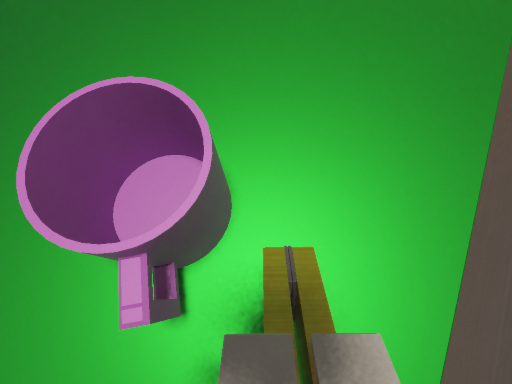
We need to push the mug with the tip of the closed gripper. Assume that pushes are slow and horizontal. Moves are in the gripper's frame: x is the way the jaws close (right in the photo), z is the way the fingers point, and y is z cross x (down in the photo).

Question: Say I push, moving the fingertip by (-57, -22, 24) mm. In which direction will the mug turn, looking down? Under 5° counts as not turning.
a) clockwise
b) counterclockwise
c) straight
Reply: c
